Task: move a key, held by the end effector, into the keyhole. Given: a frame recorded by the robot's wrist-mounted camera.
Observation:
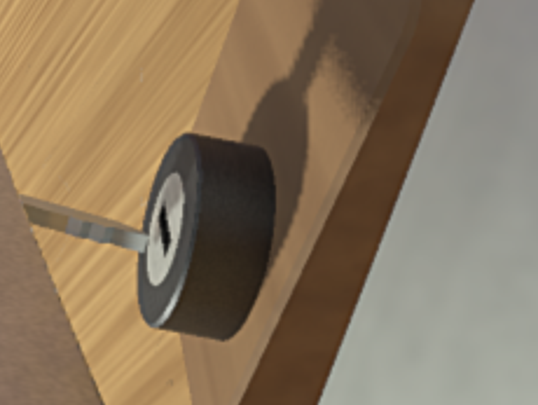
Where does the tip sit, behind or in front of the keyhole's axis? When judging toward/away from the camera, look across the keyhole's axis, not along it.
Behind
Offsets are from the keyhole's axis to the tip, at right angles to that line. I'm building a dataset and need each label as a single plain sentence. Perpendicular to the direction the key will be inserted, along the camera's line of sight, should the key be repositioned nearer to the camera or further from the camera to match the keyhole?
It should be repositioned nearer to the camera.
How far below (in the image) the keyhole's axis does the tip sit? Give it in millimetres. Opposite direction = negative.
2
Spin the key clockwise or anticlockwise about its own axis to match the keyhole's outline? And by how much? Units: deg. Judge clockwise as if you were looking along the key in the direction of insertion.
Clockwise, 24°
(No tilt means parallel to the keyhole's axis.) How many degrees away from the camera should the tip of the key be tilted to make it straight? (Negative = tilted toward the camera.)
-3°
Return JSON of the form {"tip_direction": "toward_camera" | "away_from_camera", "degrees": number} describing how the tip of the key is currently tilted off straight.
{"tip_direction": "away_from_camera", "degrees": 3}
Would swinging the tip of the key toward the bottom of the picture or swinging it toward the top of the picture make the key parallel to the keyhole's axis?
Up
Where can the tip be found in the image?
(143, 242)
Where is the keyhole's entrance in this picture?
(164, 228)
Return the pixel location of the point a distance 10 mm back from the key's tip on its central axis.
(67, 220)
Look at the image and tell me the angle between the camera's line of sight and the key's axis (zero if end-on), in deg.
73°
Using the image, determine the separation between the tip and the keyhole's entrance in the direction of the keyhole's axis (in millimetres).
1 mm
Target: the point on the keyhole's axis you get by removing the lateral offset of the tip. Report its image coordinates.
(154, 226)
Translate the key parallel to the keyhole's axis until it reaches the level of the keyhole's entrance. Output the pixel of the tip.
(153, 244)
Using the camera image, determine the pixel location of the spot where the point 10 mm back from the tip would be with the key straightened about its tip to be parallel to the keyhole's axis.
(64, 227)
